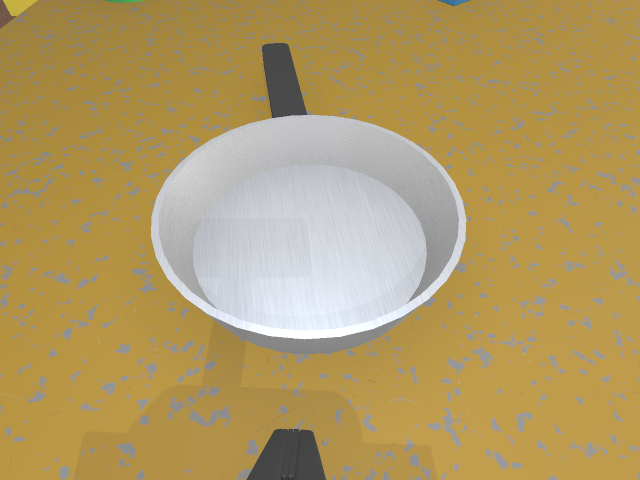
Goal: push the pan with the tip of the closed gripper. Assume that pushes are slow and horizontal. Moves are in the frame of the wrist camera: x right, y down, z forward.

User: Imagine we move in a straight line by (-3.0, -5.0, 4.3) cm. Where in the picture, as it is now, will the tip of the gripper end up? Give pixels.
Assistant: (237, 285)

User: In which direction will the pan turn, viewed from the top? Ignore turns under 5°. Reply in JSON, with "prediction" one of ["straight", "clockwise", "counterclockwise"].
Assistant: {"prediction": "clockwise"}
